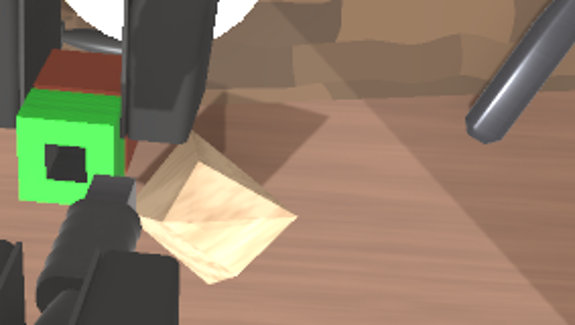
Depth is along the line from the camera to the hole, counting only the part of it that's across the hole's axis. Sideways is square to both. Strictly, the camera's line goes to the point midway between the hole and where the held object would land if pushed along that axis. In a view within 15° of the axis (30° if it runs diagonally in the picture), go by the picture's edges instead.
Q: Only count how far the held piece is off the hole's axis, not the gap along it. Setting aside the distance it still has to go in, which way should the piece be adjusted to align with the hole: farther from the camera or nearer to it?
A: Farther
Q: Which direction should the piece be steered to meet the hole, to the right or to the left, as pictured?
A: It should be steered to the left.
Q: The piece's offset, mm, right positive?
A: 8.2 mm
